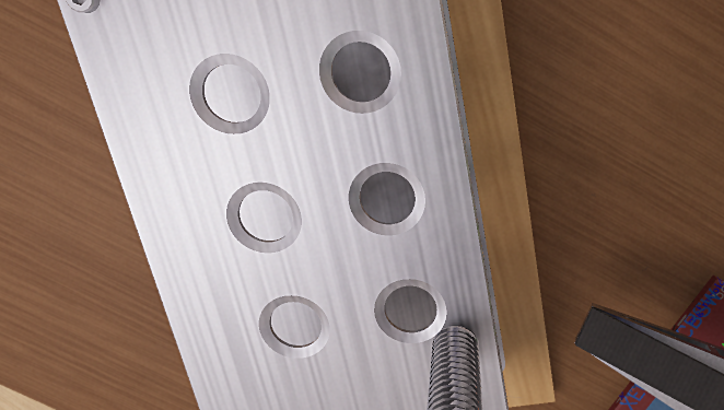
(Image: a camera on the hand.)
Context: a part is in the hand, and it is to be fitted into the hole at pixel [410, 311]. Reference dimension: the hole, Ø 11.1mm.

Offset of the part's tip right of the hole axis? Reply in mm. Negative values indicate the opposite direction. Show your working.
Leading end at (455, 345), hole at (410, 311)
Gap along the axis ≈ 0.2 mm
Pushed straight in, it lands at (455, 344)
Its miss has a component of 48.2 px right
Scale that way ≈ 4.78 px/mm
Offset = 48.2 / 4.78 = 10.1 mm
=> 10.1
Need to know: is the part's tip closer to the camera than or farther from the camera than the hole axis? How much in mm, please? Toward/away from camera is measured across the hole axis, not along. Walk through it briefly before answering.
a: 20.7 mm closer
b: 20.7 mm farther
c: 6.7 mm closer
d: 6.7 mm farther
Leading end at (455, 345), hole at (410, 311)
Gap along the axis ≈ 0.2 mm
Pushed straight in, it lands at (455, 344)
Its miss has a component of 28.0 px farther from the camera
Scale that way ≈ 4.19 px/mm
Offset = 28.0 / 4.19 = 6.7 mm
=> d
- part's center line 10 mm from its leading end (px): (455, 377)
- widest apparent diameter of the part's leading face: 45 px
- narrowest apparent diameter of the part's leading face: 39 px
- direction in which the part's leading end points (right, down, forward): [0.02, -0.25, 0.97]
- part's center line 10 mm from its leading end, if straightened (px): (454, 377)
